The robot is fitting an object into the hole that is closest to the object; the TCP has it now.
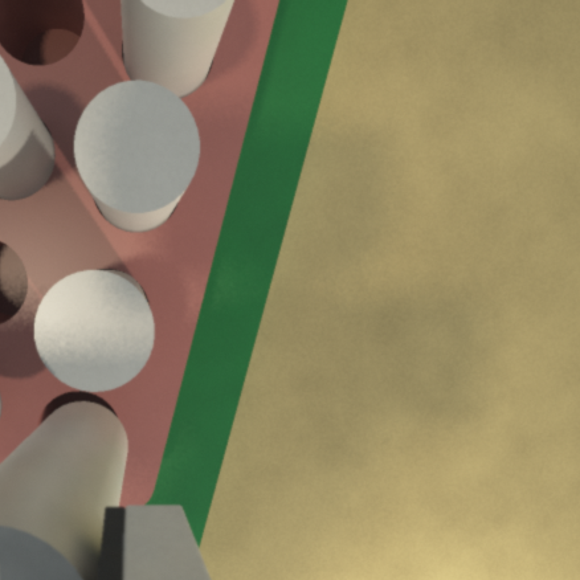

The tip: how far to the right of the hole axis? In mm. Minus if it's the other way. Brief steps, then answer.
Tip at (83, 445), hole at (78, 433)
Gap along the axis ≈ 20.8 mm
Pushed straight in, it lands at (87, 430)
Its miss has a component of 9.2 px right
Scale that way ≈ 3.92 px/mm
Offset = 9.2 / 3.92 = 2.3 mm
Answer: 2.3
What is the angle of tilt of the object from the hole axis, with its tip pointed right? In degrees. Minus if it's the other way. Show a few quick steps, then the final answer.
Tip at (83, 445)
50 mm back along its center line: (63, 484)
If it were straight, that would be at (67, 498)
The difference has a component of 4.3 px left
At about 5.63 px/mm, that's 4.3 / 5.63 = 0.8 mm
Its tail end leans asin(0.8 / 50) = 1° that way, so its tip points right
Answer: 1
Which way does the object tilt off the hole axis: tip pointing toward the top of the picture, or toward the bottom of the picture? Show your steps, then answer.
Tip at (83, 445)
50 mm back along its center line: (63, 484)
If it were straight, that would be at (67, 498)
The difference has a component of 14.0 px toward the top of the picture
At about 5.45 px/mm, that's 14.0 / 5.45 = 2.6 mm
Its tail end leans asin(2.6 / 50) = 3° that way, so its tip points toward the bottom of the picture
Answer: down
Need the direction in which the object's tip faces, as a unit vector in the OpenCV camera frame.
[0.00, -0.18, 0.98]
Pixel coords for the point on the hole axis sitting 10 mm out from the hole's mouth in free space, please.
(76, 440)
